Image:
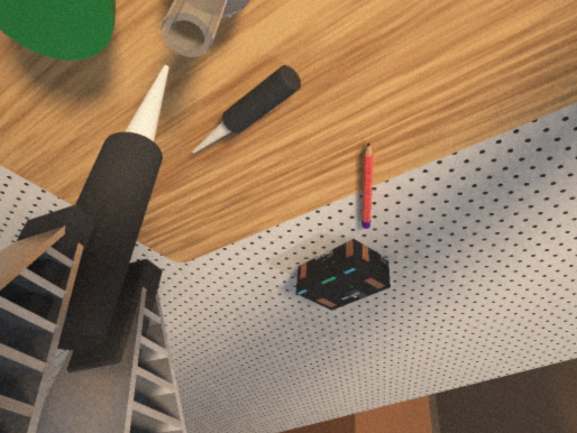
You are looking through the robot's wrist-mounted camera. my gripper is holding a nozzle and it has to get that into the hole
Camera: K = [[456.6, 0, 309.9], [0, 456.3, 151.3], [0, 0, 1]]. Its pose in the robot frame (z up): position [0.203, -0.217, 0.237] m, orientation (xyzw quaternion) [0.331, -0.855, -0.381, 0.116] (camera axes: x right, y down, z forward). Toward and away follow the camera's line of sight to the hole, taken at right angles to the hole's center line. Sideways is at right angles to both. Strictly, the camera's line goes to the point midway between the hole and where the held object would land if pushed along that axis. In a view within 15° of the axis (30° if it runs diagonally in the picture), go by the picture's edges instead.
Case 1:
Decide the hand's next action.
Swing the nozzle's back end 3° to the far side, pivoting on its tip. Shift the nozzle 2.4 mm right and 3.5 mm to the near side. Then push it straight in.
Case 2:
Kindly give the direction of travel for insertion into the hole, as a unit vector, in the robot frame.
[0.00, 0.00, -1.00]
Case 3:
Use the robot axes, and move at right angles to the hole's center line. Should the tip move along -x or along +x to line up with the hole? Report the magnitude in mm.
-x, 1.7 mm
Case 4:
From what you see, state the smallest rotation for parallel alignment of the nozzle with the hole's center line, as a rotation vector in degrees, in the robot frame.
[-3, 1, 0]
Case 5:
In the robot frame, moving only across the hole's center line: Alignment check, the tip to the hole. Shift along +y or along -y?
-y
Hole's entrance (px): (186, 35)
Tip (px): (166, 67)
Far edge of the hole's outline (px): (181, 48)
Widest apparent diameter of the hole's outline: 37 px
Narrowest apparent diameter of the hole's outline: 28 px
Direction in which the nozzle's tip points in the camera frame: [0.00, -0.71, 0.70]
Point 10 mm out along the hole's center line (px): (180, 49)
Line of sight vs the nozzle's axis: 39°
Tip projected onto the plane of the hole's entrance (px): (178, 39)
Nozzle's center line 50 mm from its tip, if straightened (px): (123, 163)
